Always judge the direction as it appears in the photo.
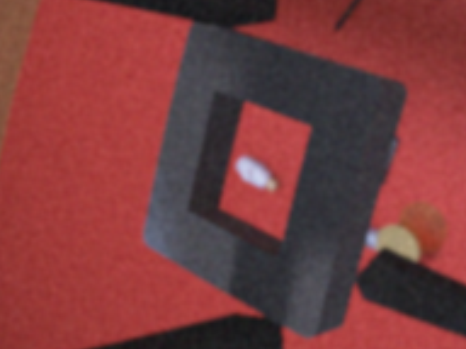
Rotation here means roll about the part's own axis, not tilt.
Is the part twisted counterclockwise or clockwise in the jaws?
clockwise
